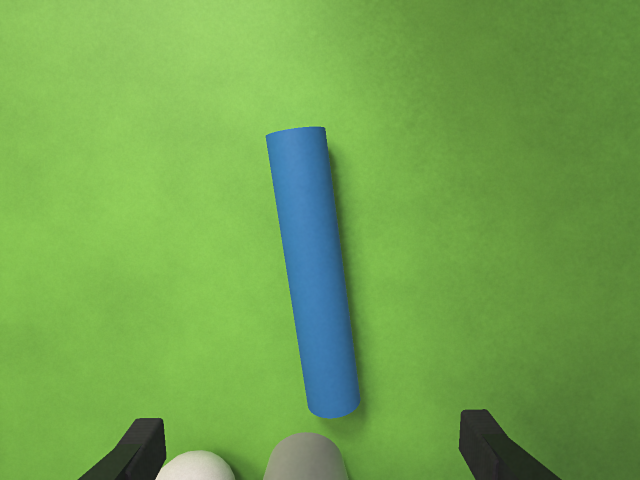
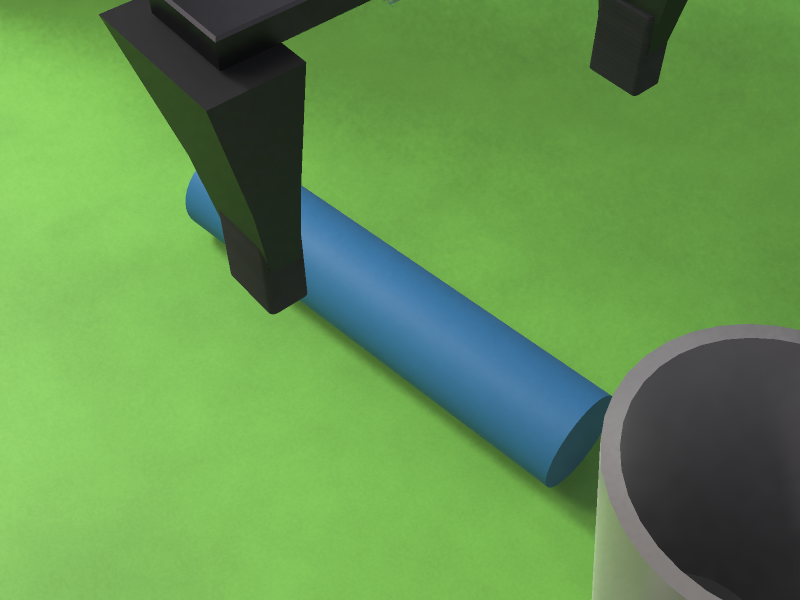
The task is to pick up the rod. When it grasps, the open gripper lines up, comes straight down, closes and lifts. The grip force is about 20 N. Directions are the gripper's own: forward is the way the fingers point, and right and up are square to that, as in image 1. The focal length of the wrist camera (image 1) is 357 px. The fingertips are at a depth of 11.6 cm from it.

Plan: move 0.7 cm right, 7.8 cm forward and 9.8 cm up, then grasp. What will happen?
It's held firmly, and lifts cleanly.

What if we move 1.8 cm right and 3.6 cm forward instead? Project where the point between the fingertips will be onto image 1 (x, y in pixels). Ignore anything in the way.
(355, 374)

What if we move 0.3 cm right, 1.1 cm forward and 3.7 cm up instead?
(322, 312)

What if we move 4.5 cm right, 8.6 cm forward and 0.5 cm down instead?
(392, 334)

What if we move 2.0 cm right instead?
(375, 432)

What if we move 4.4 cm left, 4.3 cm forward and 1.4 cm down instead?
(214, 398)

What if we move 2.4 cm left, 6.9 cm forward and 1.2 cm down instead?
(265, 362)
